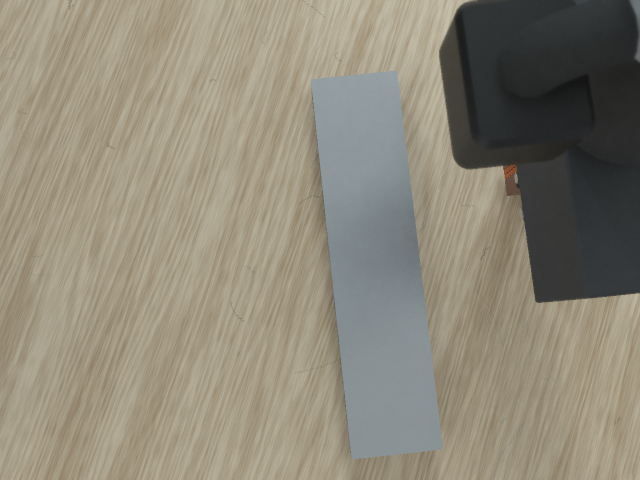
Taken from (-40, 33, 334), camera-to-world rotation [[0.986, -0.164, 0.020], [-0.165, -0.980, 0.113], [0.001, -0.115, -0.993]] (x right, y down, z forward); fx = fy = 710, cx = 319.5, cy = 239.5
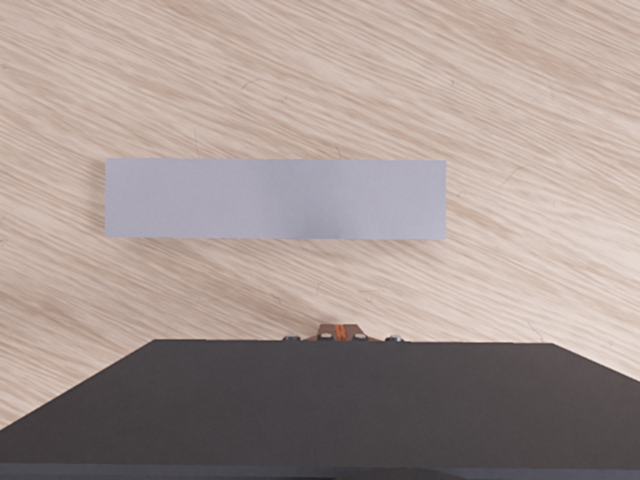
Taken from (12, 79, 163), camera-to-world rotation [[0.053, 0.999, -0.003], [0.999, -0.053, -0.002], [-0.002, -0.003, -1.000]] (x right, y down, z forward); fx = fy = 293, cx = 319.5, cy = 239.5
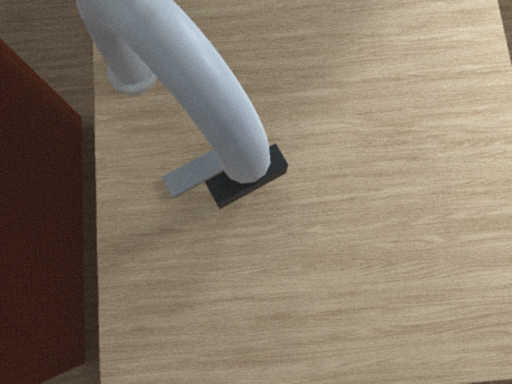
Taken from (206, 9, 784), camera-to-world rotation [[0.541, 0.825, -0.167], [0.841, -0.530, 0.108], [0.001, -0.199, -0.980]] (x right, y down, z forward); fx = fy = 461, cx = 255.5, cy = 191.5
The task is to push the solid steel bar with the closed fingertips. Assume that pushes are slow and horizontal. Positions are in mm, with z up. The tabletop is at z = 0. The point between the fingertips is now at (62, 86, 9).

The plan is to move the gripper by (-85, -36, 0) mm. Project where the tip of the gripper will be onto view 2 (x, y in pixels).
(262, 176)

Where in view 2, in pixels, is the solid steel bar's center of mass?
(277, 200)

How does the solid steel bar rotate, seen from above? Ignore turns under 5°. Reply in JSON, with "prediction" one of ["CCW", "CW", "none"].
{"prediction": "none"}

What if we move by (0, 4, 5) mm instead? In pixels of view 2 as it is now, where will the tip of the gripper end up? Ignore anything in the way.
(347, 336)
